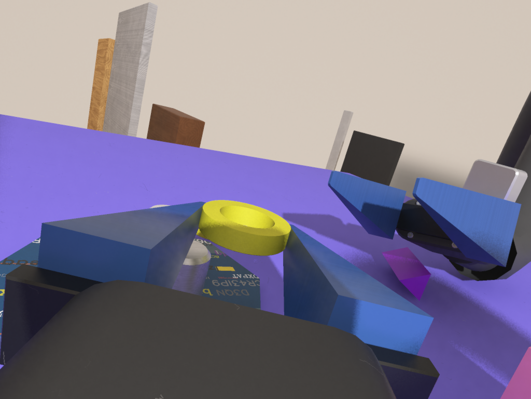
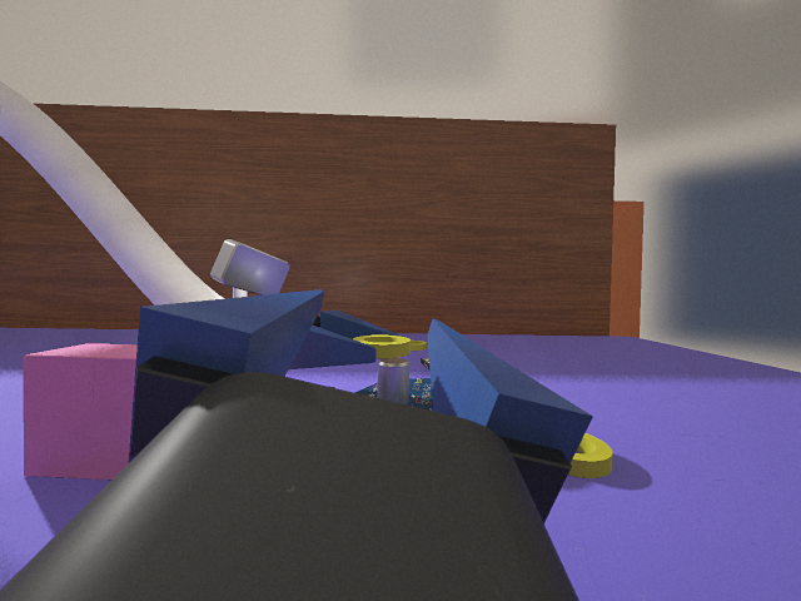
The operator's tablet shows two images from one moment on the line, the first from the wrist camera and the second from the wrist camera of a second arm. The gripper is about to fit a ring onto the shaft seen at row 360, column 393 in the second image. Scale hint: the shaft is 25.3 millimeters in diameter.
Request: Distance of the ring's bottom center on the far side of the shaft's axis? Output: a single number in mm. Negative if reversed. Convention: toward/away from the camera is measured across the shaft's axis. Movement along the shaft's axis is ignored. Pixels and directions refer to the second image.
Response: -23
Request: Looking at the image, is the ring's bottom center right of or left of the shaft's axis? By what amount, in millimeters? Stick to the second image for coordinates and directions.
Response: Left, 10 mm
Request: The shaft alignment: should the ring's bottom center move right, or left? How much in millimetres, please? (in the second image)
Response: Right, 10 mm
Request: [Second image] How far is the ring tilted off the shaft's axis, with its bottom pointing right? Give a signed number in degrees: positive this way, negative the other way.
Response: 0
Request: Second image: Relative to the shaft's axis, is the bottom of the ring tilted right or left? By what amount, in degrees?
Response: 0 degrees
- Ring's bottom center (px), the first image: (242, 234)
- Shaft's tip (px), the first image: (185, 247)
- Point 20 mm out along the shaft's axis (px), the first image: (194, 207)
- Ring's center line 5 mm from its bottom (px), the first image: (245, 224)
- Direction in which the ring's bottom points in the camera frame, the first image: [-0.26, 0.93, 0.25]
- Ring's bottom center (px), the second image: (381, 352)
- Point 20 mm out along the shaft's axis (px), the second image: (394, 335)
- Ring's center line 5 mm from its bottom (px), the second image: (381, 345)
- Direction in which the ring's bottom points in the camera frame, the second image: [-0.02, 1.00, 0.02]
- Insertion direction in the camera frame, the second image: [-0.02, 1.00, 0.02]
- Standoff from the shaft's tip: 11 mm
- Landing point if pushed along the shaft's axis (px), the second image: (381, 367)
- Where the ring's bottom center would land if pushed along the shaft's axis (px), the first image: (237, 255)
